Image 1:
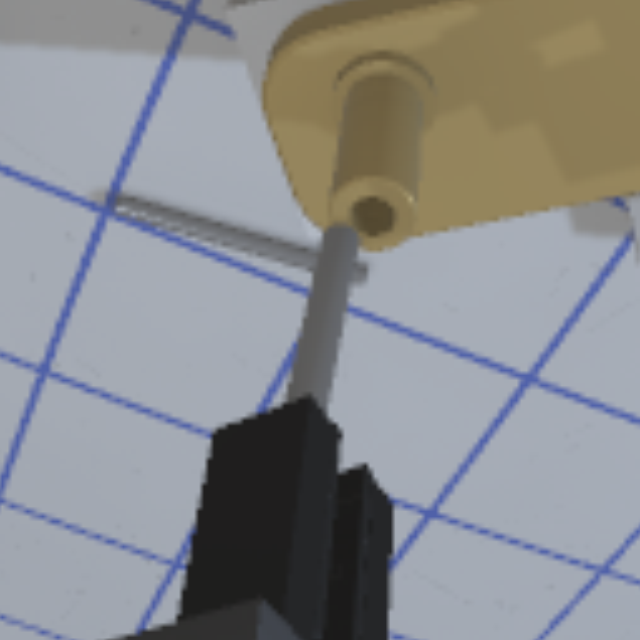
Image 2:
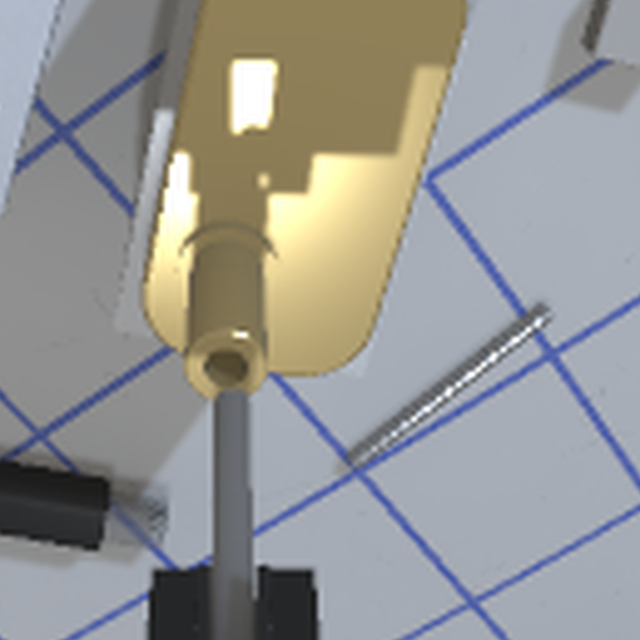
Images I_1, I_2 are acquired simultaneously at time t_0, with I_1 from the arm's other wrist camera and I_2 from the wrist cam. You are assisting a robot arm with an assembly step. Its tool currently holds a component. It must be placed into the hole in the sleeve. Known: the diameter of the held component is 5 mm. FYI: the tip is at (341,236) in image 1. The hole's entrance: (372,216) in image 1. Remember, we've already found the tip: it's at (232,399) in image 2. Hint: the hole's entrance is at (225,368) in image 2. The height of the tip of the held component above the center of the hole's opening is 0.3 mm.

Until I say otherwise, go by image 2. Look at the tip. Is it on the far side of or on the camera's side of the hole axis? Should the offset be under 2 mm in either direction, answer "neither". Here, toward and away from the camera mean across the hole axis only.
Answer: far side
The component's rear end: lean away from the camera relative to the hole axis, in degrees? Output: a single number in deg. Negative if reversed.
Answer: 3.8
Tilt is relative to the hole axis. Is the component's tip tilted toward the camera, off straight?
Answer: Yes.
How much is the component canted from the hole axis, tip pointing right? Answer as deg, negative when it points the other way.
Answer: -0.2
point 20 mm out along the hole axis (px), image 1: (363,311)
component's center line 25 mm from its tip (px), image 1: (314,364)
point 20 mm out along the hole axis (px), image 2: (225,450)
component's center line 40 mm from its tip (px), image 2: (232,602)
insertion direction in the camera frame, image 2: [0.00, -0.51, 0.86]
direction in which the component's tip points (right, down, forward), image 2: [0.00, -0.57, 0.82]
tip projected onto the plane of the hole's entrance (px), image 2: (232,398)
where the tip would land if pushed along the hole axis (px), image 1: (341,235)
